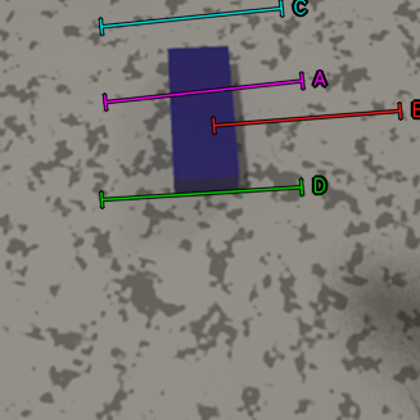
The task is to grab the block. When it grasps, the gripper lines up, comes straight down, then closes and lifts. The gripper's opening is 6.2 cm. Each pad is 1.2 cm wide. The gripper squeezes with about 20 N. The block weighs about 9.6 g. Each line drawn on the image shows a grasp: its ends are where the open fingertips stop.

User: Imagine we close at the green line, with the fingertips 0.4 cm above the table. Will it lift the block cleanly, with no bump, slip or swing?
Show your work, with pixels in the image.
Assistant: Open fingertips: (101, 199) and (301, 187)
Way in: clear.
The fingers overlap it by 0.7 cm from their tips.
Width at the pads: 1.9 cm
Once gripped, the pads press on it head-on.
Weight: about 9.6 g
Center of mass: (201, 118), 2.3 cm horizontally from the middle of where it's gripped
The pads can hold that.
Answer: Yes.
